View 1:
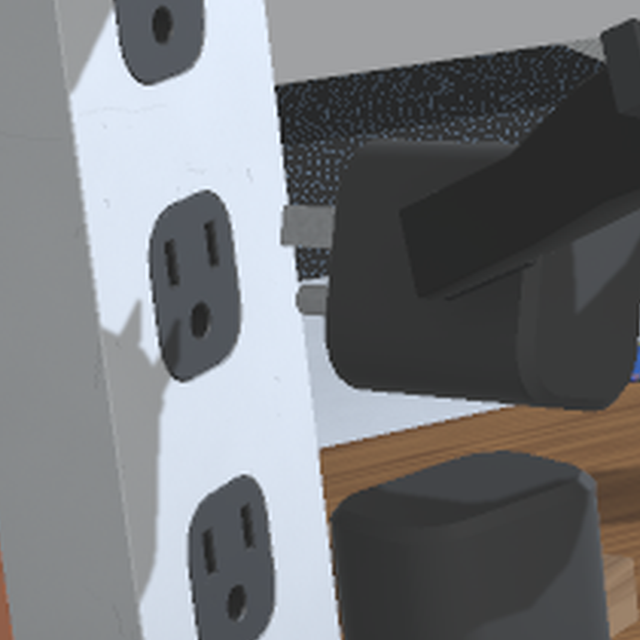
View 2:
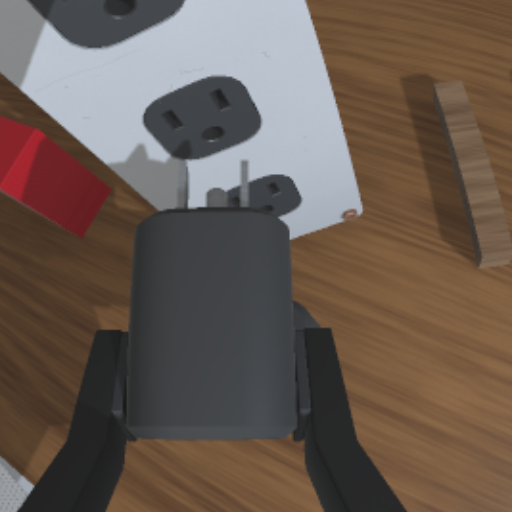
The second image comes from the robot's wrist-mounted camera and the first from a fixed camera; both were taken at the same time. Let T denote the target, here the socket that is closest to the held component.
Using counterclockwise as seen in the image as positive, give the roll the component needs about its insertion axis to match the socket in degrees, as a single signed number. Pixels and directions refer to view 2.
19
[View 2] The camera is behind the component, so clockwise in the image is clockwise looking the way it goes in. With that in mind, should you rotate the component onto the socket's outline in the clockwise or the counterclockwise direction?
Rotate it in the counterclockwise direction.
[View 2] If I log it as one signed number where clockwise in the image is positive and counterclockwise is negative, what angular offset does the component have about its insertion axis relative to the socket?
19°
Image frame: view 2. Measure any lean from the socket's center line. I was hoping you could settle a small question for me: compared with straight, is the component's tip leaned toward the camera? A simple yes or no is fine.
Yes
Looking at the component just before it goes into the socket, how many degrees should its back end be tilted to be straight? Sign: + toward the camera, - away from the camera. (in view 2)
+3°
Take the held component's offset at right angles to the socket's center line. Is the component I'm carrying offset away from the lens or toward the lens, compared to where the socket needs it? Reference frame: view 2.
It's offset toward the lens.
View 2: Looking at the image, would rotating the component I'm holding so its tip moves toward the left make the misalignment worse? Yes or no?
No
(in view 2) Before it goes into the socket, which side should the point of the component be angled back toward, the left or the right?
It should be angled back toward the left.
